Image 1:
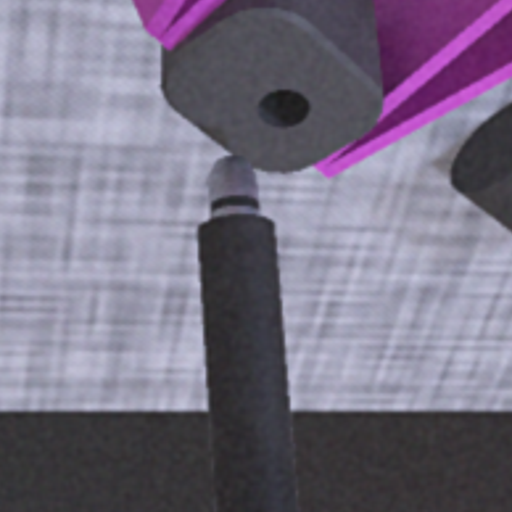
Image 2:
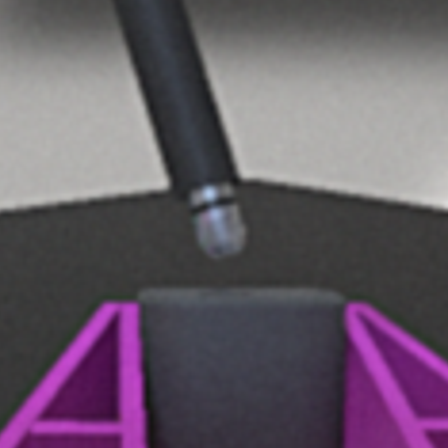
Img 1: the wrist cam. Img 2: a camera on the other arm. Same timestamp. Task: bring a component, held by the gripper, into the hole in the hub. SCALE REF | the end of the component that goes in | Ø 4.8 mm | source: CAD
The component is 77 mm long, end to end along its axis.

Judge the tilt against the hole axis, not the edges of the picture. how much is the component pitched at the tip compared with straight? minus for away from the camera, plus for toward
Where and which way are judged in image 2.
+8.4°
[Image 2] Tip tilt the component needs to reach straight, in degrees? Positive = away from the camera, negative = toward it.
+8.4°
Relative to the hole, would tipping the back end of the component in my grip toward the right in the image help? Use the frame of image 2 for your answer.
Yes
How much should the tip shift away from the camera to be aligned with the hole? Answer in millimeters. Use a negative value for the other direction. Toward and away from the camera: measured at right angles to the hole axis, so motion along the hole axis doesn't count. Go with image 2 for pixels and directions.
-6.1
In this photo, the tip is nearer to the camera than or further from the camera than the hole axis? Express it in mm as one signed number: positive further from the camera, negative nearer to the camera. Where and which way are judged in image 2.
+6.1
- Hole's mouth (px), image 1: (283, 108)
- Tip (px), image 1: (231, 162)
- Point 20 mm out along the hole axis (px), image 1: (290, 271)
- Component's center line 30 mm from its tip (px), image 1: (253, 468)
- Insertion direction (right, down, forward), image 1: [-0.02, -0.79, 0.61]
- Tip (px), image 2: (227, 253)
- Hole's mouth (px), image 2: (224, 293)
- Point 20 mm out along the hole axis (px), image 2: (224, 91)
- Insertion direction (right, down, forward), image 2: [0.00, 1.00, 0.07]
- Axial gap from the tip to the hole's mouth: 3.7 mm
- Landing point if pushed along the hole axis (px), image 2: (226, 288)
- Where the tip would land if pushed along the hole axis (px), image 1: (231, 134)
